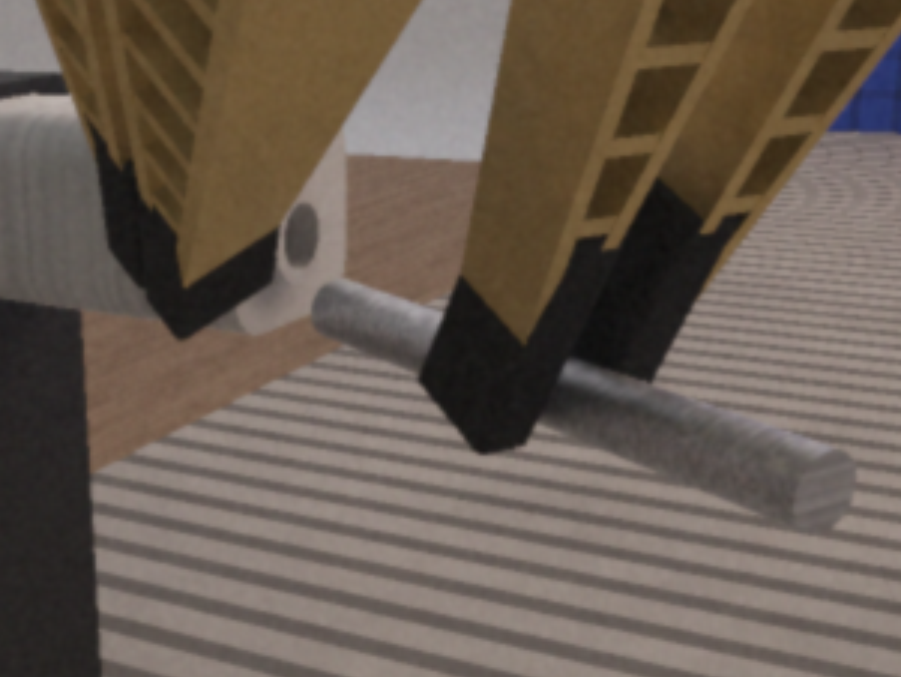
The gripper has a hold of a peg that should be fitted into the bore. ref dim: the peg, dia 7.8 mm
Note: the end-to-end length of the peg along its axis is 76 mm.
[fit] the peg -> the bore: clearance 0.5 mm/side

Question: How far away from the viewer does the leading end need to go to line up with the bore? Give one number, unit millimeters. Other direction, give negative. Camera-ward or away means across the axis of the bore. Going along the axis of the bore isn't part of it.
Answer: -2.5

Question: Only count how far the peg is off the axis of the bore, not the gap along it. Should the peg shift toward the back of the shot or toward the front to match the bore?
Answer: Toward the front

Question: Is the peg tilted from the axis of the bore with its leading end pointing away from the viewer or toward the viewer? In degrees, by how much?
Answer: away, 26°

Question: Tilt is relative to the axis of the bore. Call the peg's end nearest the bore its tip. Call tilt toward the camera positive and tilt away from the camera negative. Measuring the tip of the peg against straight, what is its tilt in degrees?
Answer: -26°

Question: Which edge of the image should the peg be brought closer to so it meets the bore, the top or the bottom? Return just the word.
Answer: top

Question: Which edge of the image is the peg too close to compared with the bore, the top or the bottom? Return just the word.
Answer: bottom

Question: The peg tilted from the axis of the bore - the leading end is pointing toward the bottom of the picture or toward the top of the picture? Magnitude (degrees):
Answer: up, 7°

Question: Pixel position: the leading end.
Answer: [336, 308]

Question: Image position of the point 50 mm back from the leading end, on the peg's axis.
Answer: [613, 412]

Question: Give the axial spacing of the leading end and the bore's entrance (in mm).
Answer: 5.0 mm

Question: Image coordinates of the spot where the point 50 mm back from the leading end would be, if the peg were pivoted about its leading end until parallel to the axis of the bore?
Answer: [732, 359]

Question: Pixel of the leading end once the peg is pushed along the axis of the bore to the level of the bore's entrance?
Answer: [303, 304]

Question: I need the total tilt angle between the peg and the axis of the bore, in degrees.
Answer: 26°
